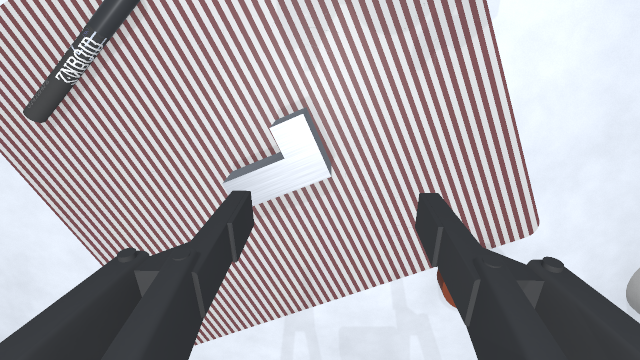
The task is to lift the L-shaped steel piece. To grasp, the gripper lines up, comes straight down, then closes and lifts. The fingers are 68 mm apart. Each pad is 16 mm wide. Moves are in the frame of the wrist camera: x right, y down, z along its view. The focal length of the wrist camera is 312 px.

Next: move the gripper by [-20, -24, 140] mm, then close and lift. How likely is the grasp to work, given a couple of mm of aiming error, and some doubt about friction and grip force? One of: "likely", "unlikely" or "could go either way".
unlikely

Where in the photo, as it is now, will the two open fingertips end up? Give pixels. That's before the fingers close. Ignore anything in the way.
[264, 165] and [342, 166]

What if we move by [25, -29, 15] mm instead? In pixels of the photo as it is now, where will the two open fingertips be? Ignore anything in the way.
[312, 143] and [460, 144]

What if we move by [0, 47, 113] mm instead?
[283, 254] and [371, 256]
